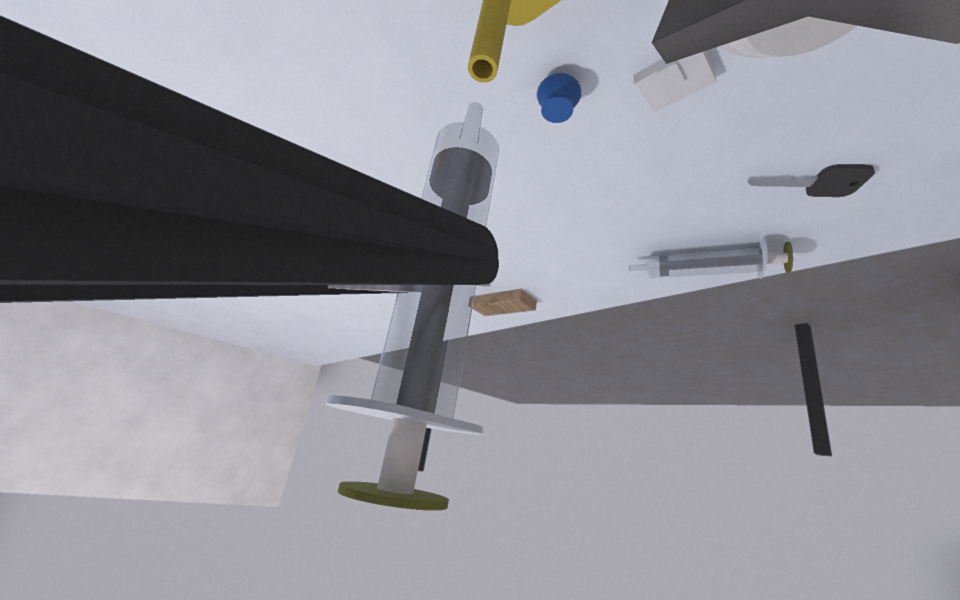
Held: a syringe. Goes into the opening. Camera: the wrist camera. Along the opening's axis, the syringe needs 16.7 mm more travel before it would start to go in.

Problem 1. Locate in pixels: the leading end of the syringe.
(475,108)

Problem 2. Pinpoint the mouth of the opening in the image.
(482,69)

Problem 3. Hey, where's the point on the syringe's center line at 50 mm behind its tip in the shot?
(444,257)

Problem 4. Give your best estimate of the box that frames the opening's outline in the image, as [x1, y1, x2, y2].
[472, 59, 492, 78]

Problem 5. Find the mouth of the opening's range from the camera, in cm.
14.2 cm

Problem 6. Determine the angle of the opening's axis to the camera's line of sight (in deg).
39 deg

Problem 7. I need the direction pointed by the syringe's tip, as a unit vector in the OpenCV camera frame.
[0.15, -0.92, 0.37]

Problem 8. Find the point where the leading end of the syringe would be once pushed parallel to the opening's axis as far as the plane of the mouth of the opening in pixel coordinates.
(484,68)

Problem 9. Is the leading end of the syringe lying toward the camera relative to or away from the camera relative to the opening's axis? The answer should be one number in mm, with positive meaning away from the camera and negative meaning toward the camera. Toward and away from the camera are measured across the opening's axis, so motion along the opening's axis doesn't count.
0

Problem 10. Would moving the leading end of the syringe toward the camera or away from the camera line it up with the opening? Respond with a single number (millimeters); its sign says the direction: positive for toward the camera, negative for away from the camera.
0
